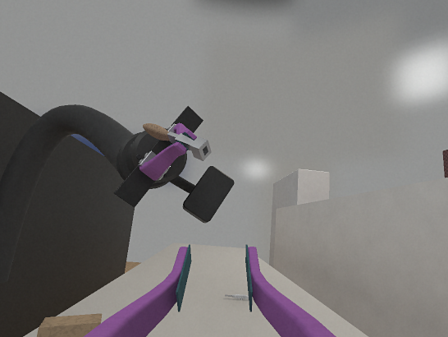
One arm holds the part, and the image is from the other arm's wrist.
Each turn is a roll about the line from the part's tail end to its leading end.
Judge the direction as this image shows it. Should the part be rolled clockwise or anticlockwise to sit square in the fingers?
anticlockwise
